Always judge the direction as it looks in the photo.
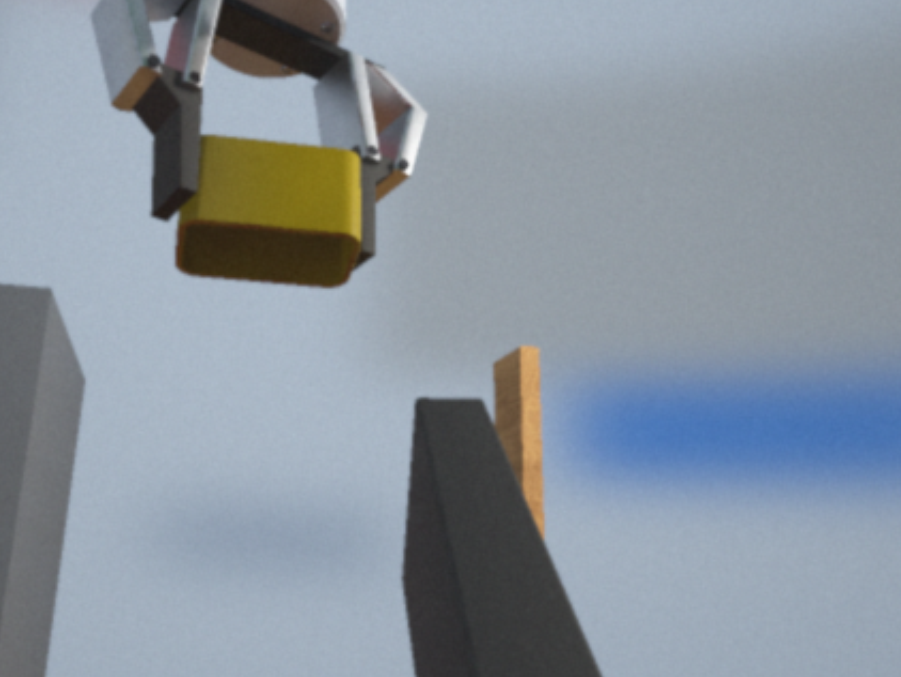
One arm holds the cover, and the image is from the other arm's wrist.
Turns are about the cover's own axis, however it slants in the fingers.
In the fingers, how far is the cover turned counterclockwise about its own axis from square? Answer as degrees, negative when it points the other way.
+25
